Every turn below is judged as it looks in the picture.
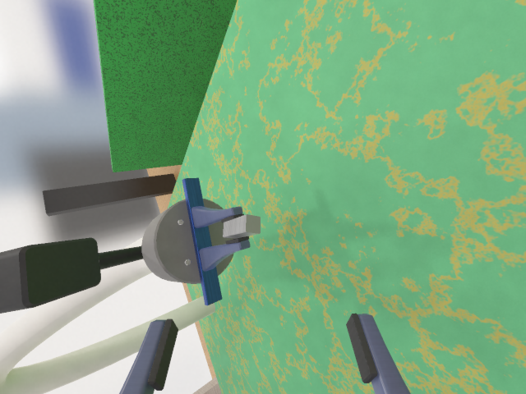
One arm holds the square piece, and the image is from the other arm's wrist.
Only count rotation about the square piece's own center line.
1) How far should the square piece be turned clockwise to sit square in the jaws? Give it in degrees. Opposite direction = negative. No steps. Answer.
-17
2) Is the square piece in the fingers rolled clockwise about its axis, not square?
Yes
